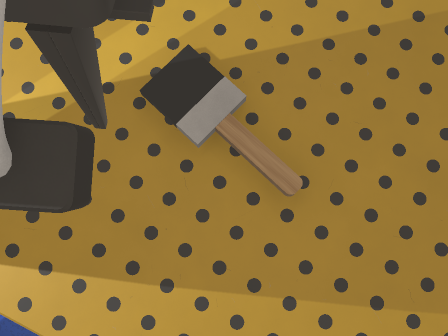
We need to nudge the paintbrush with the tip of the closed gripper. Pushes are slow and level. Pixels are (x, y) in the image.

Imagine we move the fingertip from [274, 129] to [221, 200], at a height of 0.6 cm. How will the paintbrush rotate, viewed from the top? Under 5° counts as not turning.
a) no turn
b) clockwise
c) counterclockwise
b
